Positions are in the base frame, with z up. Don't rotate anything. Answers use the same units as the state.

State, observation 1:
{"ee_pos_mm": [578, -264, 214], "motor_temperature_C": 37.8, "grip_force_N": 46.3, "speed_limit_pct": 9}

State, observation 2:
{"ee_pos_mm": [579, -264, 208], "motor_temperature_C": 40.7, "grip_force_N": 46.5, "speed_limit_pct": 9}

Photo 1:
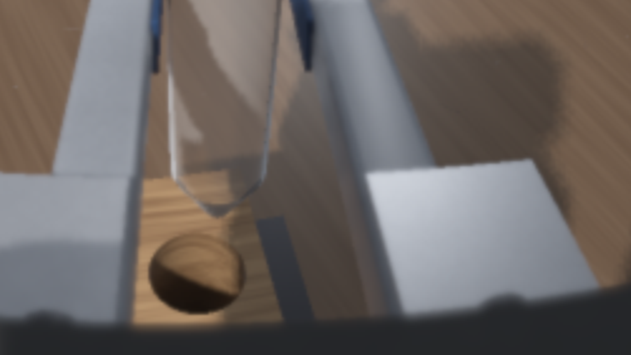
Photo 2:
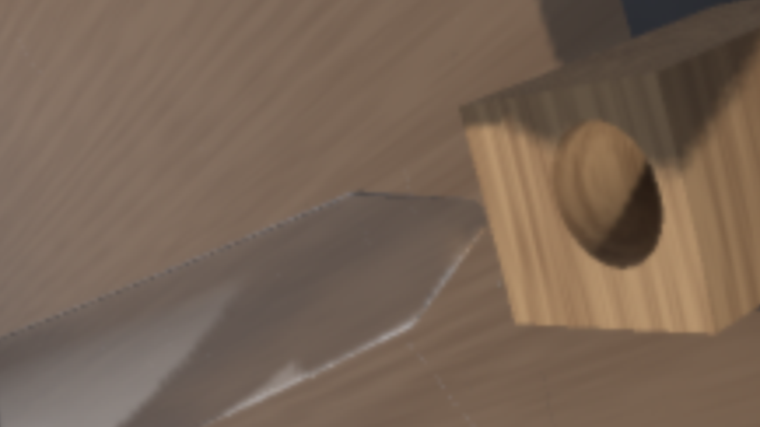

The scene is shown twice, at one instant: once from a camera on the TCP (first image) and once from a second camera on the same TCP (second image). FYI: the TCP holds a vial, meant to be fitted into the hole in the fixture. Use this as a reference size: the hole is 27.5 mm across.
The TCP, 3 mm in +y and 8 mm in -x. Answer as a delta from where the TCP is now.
[-8, 3, 0]

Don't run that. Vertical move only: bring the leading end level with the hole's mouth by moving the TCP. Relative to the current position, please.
[0, 0, -27]

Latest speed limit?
9%
